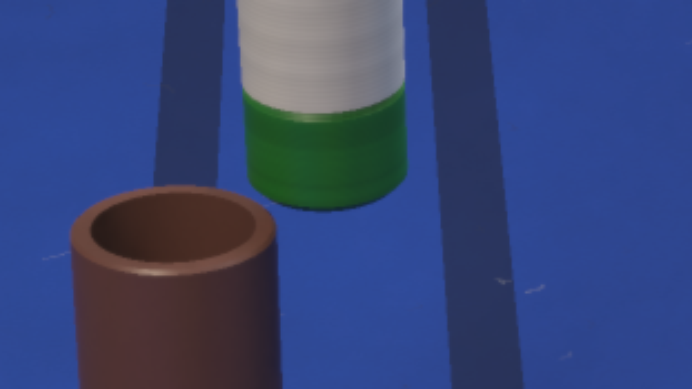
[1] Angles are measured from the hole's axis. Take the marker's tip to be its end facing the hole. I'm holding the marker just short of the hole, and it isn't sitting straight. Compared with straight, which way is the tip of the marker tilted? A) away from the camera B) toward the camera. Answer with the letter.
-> A

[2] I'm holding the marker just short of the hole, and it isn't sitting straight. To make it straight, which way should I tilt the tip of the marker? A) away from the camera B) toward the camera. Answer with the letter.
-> B

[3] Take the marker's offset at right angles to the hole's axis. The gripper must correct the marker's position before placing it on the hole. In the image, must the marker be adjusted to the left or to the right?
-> To the left

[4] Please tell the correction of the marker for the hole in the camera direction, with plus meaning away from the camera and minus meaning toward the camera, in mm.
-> -4.8 mm
